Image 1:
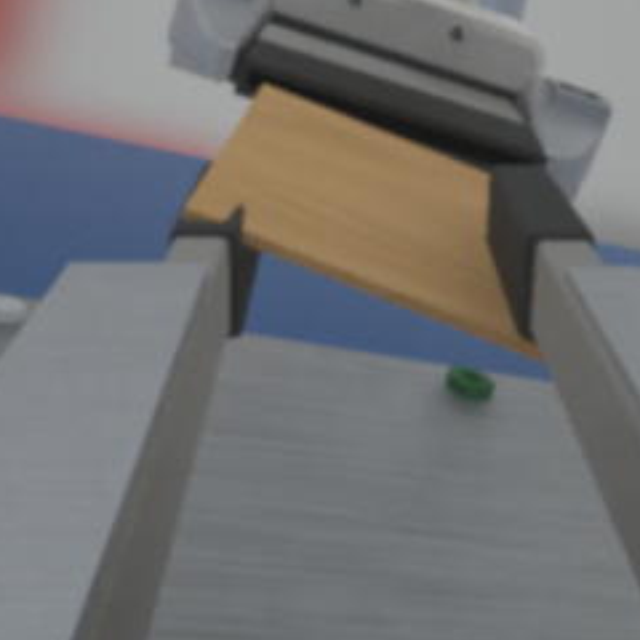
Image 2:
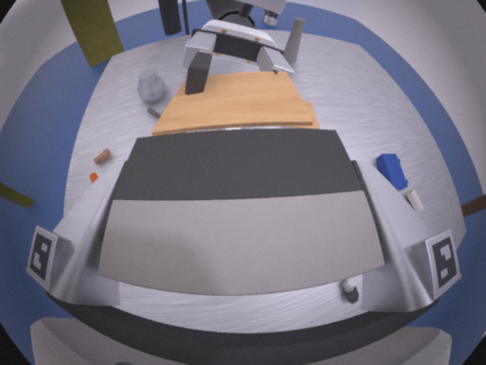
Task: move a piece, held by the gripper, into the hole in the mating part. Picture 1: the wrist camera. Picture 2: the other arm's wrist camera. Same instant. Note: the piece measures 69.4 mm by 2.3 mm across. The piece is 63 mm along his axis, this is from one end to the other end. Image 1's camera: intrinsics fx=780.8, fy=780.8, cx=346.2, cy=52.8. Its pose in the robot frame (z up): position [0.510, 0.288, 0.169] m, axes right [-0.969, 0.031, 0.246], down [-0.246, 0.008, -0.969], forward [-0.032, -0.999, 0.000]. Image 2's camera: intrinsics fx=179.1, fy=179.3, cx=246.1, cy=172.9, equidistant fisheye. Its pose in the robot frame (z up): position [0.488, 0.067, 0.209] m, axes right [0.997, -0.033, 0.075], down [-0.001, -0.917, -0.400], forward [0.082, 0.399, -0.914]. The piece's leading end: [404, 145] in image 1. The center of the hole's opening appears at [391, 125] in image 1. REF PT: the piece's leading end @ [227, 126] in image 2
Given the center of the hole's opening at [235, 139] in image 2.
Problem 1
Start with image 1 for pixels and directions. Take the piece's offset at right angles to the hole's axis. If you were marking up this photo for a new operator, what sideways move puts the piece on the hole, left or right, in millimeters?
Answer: Left, 2.3 mm
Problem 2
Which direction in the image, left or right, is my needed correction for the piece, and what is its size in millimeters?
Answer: Left, 2.3 mm
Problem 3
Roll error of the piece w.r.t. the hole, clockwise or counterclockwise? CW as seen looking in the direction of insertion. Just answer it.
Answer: Clockwise
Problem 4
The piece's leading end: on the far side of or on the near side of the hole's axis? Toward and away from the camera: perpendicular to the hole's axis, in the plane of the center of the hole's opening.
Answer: Far side
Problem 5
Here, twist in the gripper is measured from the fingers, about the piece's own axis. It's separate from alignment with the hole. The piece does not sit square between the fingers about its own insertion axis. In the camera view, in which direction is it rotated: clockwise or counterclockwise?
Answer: Clockwise
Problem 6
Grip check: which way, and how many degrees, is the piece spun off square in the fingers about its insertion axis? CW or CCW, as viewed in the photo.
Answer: CW 21°
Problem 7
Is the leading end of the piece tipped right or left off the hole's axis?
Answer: Right
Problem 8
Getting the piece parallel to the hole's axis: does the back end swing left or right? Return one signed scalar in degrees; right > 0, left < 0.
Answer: 4
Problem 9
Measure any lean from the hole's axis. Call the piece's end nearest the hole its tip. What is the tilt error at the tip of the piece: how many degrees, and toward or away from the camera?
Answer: 3° toward the camera
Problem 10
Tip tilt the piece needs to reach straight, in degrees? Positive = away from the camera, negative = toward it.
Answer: +3°
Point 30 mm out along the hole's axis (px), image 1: [397, 169]
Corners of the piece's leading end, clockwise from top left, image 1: [267, 84], [545, 196], [540, 205], [263, 93]
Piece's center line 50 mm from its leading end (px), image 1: [400, 256]
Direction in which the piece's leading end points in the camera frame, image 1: [0.09, -0.25, 0.96]
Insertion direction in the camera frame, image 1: [0.02, -0.20, 0.98]
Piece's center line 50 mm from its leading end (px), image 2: [234, 80]
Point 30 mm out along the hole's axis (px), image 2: [235, 96]
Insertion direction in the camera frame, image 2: [0.05, 0.82, -0.57]
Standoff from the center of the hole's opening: 8.7 mm
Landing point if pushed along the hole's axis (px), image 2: [226, 141]
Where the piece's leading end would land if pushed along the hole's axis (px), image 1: [402, 133]
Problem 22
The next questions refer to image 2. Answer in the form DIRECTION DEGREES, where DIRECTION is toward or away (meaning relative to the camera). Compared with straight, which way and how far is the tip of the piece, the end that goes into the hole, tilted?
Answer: toward 4
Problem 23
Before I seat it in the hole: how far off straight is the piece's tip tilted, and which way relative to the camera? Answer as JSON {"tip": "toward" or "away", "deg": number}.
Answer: {"tip": "toward", "deg": 4}
